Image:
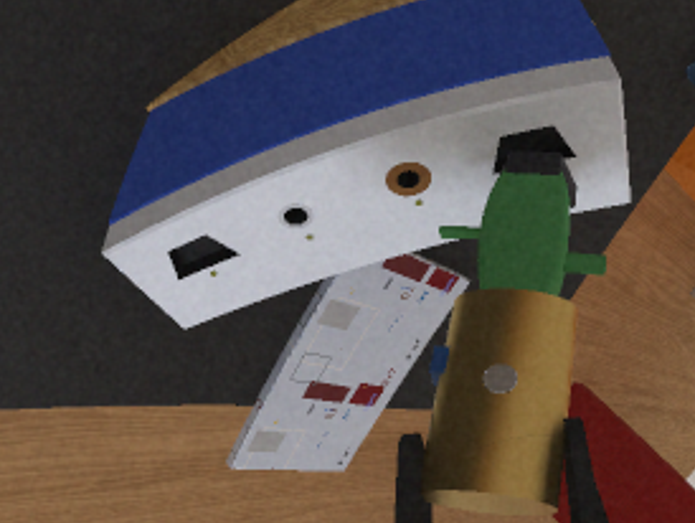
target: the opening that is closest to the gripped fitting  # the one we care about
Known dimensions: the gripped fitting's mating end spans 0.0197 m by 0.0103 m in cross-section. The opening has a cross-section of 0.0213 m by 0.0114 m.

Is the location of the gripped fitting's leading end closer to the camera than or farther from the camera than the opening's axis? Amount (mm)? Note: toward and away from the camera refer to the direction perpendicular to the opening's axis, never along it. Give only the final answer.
2.5 mm farther
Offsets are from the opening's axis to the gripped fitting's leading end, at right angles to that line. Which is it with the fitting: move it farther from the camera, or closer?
Move it closer to the camera, 2.5 mm.
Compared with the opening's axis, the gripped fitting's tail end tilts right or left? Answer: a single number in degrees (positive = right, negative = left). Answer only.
-15
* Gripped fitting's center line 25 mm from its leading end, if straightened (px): (555, 236)
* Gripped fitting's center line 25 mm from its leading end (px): (525, 239)
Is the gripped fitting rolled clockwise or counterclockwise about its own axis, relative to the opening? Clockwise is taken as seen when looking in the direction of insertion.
Clockwise
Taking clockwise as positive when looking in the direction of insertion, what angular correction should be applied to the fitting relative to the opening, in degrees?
-8°
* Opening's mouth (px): (530, 148)
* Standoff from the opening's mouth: 4.4 mm
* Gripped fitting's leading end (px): (536, 166)
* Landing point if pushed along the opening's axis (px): (533, 155)
